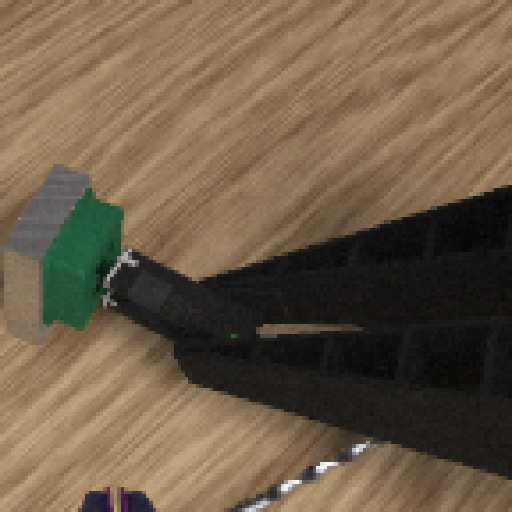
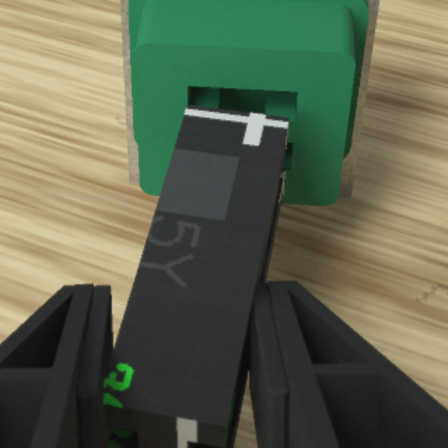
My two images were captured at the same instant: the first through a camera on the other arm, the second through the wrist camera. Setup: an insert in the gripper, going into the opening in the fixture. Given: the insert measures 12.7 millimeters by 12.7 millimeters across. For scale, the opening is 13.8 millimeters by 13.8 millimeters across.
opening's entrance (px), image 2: [240, 129]
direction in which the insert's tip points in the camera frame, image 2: [0.23, -0.67, 0.70]
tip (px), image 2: [236, 147]
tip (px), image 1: [113, 275]
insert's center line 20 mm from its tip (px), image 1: [176, 307]
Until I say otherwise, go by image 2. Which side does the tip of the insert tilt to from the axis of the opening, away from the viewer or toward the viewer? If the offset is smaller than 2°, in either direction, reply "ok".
ok
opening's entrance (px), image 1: [102, 270]
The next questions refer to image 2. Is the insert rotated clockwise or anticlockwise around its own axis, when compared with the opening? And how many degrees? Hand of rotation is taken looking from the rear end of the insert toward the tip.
0.6° anticlockwise
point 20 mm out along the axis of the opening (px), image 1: [169, 295]
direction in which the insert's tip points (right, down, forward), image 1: [-0.84, -0.46, 0.28]
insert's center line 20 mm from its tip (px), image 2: [206, 269]
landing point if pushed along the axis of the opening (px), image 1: [102, 271]
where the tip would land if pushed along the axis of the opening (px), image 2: [238, 129]
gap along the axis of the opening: 3.4 mm
